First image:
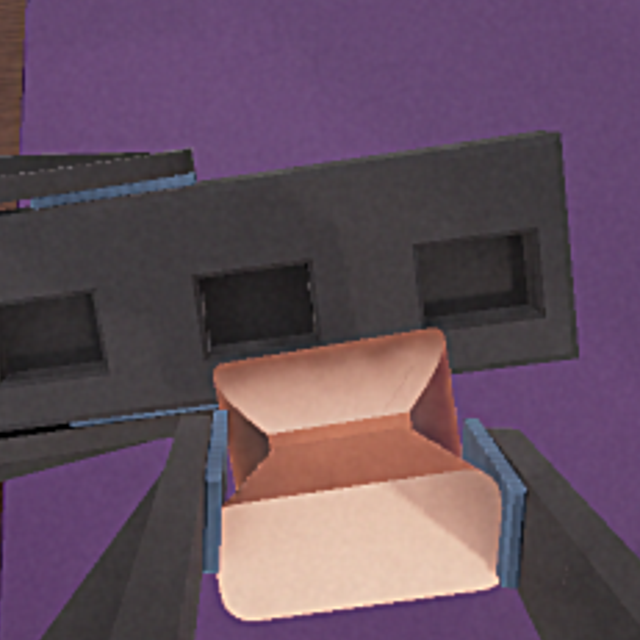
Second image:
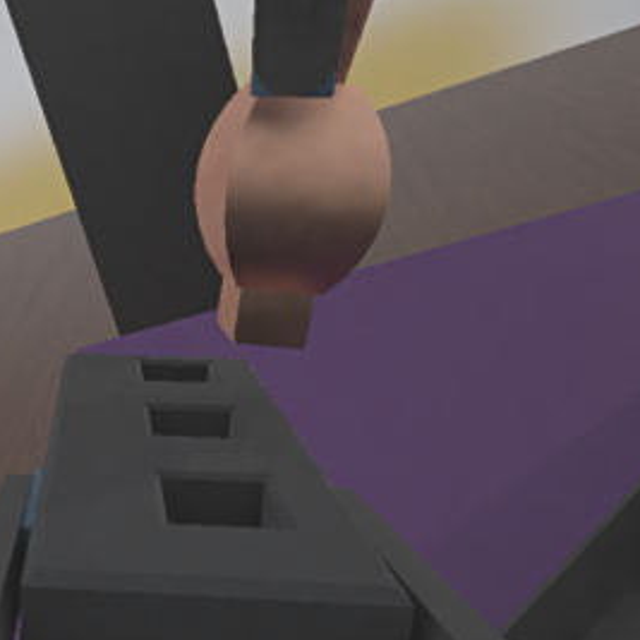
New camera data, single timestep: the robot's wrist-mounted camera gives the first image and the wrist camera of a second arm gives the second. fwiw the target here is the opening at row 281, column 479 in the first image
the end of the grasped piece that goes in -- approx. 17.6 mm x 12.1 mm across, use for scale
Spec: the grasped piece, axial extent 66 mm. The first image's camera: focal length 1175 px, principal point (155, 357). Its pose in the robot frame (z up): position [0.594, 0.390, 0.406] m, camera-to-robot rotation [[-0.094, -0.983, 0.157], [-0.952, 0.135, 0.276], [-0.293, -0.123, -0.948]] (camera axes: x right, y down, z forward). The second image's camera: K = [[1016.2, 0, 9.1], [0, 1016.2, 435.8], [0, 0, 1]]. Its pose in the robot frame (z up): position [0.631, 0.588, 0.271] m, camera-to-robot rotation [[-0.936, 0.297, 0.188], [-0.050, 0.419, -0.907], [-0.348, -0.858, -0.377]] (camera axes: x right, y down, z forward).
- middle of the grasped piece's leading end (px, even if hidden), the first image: (332, 377)
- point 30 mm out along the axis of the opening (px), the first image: (514, 310)
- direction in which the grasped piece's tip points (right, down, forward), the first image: [0.10, -0.29, 0.95]
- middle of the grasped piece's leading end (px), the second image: (258, 336)
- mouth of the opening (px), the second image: (177, 370)
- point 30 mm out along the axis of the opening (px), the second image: (187, 221)
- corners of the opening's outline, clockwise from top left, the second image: (140, 359), (208, 361), (219, 382), (144, 379)
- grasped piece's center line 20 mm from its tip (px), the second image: (277, 219)
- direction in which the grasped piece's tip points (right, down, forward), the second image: [-0.09, 0.95, 0.30]
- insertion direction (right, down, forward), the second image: [-0.02, 0.96, 0.27]
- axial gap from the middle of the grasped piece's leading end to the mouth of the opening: 12.5 mm
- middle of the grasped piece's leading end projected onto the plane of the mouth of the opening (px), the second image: (252, 405)
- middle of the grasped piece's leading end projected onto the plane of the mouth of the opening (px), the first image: (328, 362)
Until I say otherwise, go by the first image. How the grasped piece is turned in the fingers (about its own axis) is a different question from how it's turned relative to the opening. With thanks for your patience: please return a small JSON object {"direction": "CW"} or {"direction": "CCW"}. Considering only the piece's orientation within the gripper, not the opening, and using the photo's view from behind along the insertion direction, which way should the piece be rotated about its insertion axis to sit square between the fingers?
{"direction": "CW"}
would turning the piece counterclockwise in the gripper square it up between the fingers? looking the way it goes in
no
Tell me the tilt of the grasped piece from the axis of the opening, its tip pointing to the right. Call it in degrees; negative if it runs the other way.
1
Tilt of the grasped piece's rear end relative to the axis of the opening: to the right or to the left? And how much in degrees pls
1° left
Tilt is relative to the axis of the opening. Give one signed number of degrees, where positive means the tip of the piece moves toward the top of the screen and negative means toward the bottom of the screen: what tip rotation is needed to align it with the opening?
-4
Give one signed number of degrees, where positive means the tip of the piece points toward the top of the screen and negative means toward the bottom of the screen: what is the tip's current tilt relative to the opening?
4
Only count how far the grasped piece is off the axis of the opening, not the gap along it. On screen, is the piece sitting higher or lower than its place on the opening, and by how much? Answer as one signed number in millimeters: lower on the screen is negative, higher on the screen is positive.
-15.4 mm
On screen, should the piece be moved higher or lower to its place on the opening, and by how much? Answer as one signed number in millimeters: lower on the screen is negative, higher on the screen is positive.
+15.4 mm
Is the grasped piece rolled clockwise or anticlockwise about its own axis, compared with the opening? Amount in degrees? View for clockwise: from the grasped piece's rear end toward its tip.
3° anticlockwise
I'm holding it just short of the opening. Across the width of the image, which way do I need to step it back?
To the right.
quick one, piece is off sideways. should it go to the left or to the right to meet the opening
to the right
